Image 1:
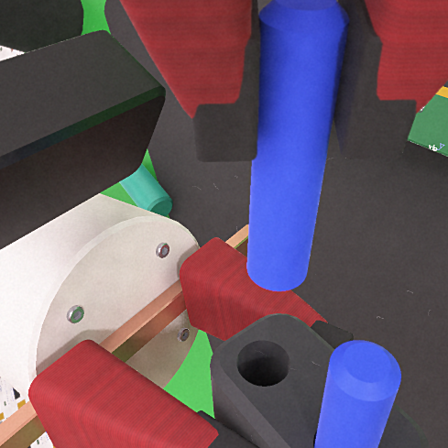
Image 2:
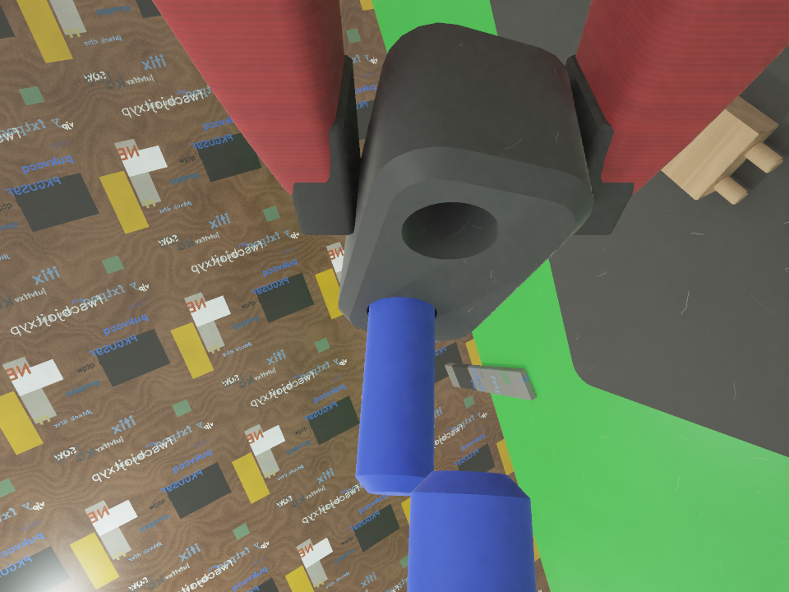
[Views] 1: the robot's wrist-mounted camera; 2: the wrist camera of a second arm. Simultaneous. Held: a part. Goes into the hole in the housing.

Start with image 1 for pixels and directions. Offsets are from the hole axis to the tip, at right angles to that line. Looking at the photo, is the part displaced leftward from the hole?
No
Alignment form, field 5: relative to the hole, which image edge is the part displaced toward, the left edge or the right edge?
Right edge
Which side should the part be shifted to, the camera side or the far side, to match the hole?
The camera side, 0.8 mm.
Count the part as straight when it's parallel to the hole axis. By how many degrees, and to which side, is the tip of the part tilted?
2° to the left
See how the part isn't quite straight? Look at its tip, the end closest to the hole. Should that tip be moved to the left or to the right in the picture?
Right
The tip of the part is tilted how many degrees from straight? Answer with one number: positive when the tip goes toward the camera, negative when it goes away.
-2°
